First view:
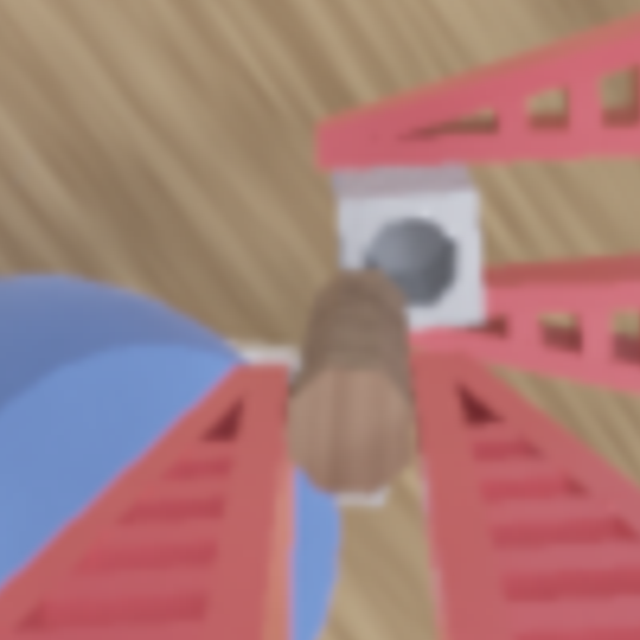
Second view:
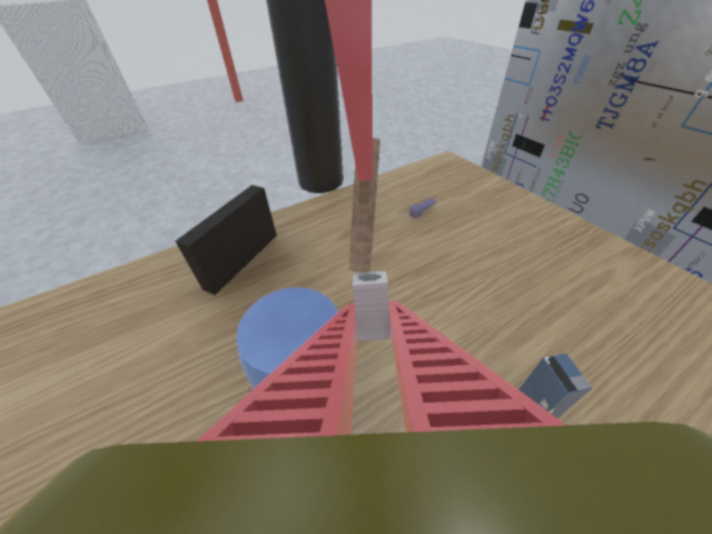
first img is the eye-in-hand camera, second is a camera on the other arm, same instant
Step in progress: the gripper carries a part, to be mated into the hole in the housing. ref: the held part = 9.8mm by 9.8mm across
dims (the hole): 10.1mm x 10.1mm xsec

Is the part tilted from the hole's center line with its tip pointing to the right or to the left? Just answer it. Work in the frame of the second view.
Left
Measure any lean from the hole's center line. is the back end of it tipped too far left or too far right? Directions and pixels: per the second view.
right
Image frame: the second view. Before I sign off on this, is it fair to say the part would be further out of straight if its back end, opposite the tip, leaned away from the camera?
Yes
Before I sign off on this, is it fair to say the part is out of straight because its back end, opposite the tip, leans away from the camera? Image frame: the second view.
Yes
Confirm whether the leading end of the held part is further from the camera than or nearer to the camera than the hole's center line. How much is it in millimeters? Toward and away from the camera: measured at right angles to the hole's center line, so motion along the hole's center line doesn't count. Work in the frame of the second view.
Further, 6 mm
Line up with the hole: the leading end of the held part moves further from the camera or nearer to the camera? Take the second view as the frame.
Nearer
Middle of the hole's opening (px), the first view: (411, 264)
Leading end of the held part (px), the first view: (360, 313)
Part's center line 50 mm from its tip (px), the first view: (351, 413)
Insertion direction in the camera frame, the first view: [0.01, -0.20, 0.98]
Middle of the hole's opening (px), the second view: (369, 277)
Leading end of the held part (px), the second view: (359, 269)
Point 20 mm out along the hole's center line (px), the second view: (366, 233)
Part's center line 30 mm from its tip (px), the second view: (364, 203)
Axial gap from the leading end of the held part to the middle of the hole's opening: 2 mm
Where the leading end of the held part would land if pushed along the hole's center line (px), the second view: (360, 273)
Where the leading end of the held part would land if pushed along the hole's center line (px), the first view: (359, 307)
